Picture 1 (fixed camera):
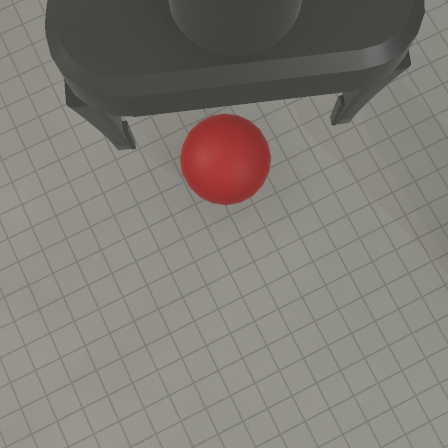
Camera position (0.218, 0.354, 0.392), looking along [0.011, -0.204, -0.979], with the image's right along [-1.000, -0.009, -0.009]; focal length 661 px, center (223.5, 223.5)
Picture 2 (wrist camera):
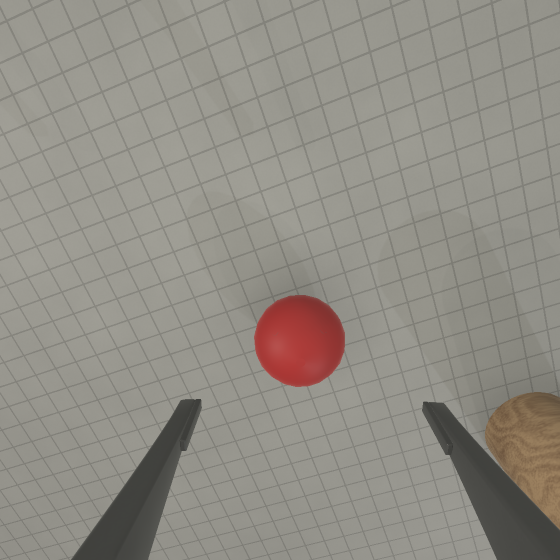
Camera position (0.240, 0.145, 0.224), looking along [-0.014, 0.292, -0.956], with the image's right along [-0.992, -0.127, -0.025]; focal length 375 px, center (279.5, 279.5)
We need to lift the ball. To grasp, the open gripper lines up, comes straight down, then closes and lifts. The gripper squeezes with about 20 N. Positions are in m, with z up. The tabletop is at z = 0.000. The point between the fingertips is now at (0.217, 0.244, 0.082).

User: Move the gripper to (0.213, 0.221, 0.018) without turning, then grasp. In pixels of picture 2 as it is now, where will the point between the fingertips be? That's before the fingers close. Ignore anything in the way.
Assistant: (317, 306)

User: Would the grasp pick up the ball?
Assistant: No

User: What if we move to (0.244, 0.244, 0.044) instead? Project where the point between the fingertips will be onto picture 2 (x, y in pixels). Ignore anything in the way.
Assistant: (257, 355)

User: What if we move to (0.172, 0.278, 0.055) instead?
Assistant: (381, 438)

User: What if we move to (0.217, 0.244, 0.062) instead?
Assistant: (308, 380)

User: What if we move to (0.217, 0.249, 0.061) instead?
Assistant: (307, 388)
